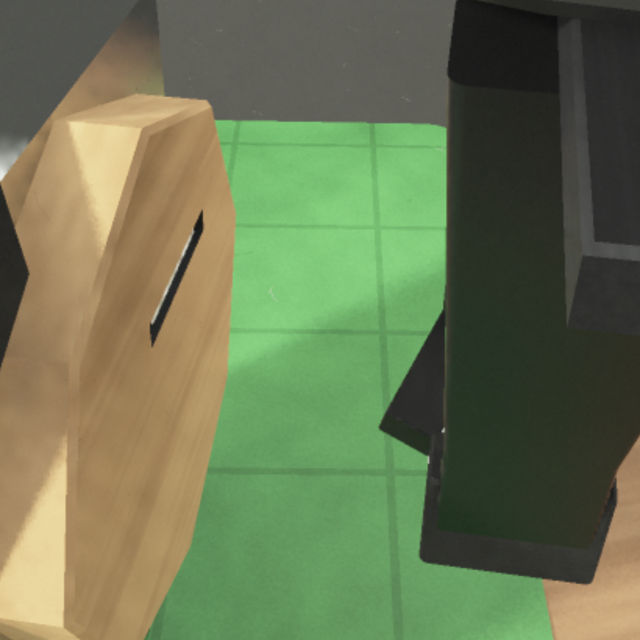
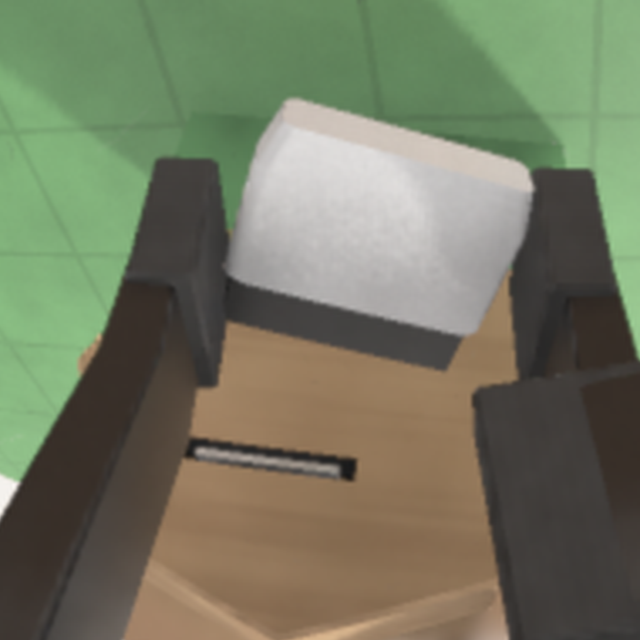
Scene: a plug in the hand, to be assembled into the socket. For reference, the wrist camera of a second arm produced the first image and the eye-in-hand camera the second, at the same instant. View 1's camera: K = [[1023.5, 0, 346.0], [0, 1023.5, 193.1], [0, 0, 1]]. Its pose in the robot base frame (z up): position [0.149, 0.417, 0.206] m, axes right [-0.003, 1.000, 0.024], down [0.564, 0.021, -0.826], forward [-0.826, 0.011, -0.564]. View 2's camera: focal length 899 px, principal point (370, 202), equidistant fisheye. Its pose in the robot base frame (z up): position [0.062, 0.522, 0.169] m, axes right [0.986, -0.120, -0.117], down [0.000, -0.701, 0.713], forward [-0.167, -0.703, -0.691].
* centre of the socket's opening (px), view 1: (178, 273)
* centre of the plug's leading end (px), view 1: (422, 347)
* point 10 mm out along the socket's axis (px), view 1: (239, 280)
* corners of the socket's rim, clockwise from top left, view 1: (202, 208), (203, 229), (151, 348), (149, 325)
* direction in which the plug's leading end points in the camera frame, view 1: [-0.88, -0.45, 0.16]
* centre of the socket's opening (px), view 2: (265, 458)
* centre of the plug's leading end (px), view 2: (334, 337)
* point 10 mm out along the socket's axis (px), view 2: (261, 429)
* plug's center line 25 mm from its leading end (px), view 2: (397, 178)
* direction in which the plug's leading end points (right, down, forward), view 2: [-0.31, 0.81, 0.50]
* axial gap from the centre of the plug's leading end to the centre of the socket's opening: 40.4 mm
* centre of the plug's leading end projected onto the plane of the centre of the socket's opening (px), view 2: (338, 476)
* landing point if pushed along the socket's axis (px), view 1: (155, 316)
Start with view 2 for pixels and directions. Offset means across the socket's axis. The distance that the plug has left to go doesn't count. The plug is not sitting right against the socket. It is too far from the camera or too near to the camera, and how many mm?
Too near to the camera, by 4.7 mm.
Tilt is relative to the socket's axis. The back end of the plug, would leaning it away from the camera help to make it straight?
No
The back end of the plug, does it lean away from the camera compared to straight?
Yes
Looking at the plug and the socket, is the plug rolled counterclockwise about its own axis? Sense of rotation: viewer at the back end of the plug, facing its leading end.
yes
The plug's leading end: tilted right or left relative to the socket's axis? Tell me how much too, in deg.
left, 18.7 degrees
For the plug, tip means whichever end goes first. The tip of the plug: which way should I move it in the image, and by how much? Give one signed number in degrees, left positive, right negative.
-18.7°
